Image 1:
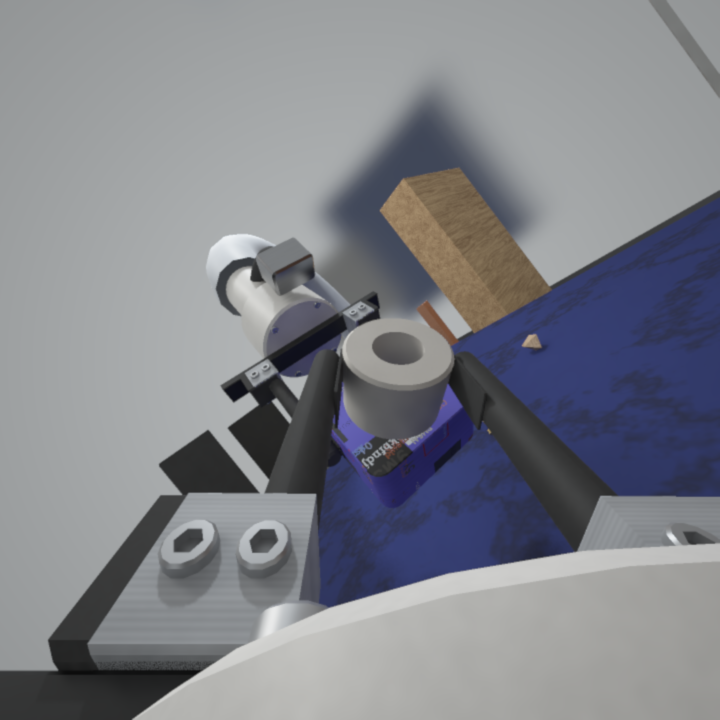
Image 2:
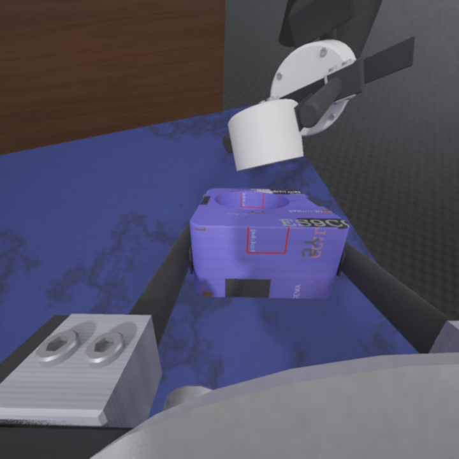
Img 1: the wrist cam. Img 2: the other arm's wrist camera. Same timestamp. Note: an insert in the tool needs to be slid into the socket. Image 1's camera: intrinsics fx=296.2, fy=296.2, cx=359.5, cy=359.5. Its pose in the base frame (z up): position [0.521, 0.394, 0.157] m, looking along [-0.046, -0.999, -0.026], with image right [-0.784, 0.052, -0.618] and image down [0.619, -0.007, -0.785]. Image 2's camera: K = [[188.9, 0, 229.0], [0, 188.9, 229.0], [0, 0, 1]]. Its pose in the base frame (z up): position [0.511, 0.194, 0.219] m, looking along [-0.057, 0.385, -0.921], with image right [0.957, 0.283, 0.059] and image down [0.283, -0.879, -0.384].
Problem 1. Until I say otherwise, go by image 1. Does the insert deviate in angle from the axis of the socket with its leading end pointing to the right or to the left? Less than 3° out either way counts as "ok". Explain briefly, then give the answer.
Leading end at (391, 398)
20 mm back along its center line: (396, 361)
If it were straight, that would be at (382, 363)
The difference has a component of 14.3 px to the right
At about 2.84 px/mm, that's 14.3 / 2.84 = 5.0 mm
Its back end leans asin(5.0 / 20) = 14° that way, so its leading end points to the left
=> Left
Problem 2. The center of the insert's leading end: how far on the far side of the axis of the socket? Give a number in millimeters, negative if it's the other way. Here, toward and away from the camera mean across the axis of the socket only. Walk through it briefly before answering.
Image 1: leading end at (391, 398), socket at (393, 392)
Image 2: leading end at (268, 163), socket at (251, 198)
Let g be the gap along the axis, d the offset away from image 1's camera, and s the offset to the right in image 1
s ≈ -1.6 mm
In image 1 it looks -2.4 mm out along the axis: 0.65 g + 0.76 d + 0.01 s = -2.4
In image 2 it looks 20.5 mm out along the axis: 0.97 g - 0.22 d + 0.1 s = 20.5
Solving: g = 17.2 mm, d = -17.9 mm
=> -17.9
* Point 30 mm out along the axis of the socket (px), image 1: (382, 345)
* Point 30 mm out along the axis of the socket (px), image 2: (254, 138)
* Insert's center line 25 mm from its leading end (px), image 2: (261, 116)
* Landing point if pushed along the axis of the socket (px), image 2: (266, 193)
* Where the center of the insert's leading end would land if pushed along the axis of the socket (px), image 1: (397, 423)
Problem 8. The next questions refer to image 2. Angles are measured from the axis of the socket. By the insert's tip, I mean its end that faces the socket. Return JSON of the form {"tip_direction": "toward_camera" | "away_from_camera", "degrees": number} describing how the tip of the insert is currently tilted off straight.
{"tip_direction": "toward_camera", "degrees": 6}
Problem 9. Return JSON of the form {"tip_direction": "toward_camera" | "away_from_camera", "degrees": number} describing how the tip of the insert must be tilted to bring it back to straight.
{"tip_direction": "away_from_camera", "degrees": 6}
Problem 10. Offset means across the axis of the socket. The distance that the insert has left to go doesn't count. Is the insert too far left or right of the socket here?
right
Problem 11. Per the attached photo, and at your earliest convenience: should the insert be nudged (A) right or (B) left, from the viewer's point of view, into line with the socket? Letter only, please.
B
